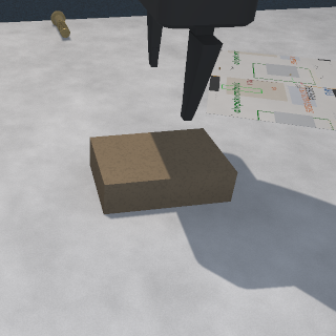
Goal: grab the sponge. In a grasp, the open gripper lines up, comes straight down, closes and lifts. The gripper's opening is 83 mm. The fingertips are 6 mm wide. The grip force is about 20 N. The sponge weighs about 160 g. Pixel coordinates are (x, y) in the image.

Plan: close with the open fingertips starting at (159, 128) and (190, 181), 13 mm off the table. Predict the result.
A finger hits the sponge on the way in.
